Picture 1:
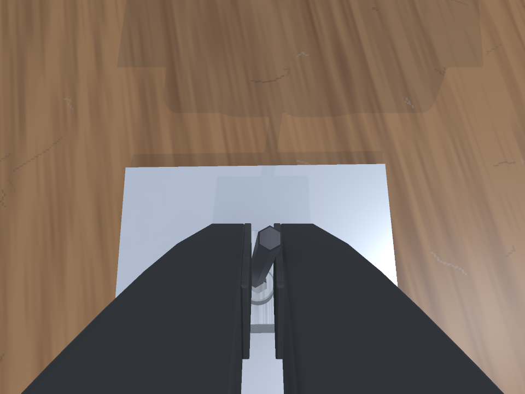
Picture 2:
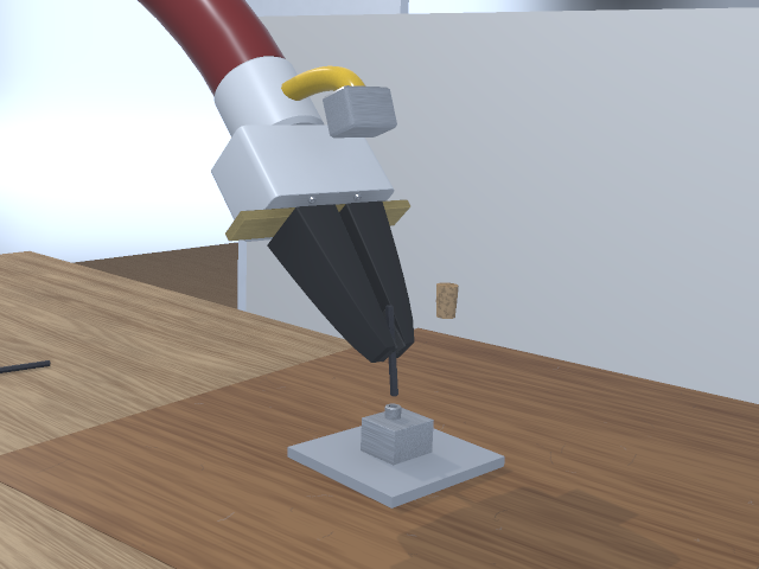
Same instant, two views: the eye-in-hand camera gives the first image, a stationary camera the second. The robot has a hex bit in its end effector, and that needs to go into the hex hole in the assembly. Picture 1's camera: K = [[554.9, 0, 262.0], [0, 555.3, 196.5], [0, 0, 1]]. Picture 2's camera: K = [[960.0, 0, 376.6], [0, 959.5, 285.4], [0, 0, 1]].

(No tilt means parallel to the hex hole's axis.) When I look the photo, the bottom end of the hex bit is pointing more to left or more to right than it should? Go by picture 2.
right
